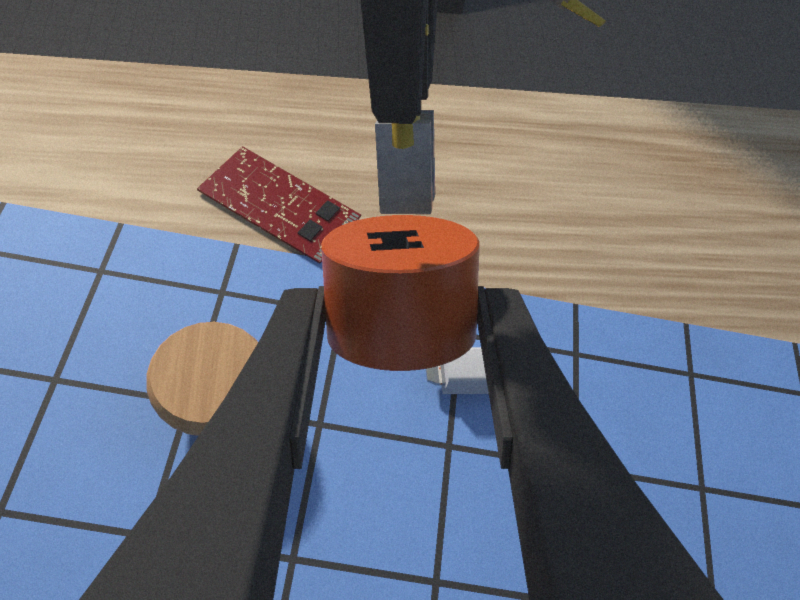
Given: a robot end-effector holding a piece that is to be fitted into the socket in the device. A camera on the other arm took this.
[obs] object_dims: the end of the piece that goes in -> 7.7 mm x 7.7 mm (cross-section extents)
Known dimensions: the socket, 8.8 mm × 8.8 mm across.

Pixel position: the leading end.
(408, 205)
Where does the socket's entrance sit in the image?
(394, 240)
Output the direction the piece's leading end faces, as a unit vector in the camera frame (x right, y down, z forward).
[0.04, 0.88, 0.47]
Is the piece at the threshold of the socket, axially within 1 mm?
no
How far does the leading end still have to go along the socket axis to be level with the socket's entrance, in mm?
9.5 mm
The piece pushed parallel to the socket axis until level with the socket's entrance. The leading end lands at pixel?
(408, 262)
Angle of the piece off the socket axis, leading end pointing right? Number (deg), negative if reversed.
1
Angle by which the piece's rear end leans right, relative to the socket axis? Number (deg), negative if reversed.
-1
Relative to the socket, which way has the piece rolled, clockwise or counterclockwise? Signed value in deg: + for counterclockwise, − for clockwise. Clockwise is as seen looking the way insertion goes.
-14
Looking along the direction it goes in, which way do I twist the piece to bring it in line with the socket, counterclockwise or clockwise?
Twist it 14° counterclockwise.
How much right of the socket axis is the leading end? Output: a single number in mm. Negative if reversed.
2.3
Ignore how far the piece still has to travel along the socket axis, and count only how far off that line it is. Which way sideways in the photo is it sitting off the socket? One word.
right
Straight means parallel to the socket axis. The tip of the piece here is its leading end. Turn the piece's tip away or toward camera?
toward
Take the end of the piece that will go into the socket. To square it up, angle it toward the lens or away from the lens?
Toward the lens
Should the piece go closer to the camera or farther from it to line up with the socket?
Farther
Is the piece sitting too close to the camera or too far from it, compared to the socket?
Too close
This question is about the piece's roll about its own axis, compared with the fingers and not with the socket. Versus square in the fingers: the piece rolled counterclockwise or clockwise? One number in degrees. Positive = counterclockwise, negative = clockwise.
0
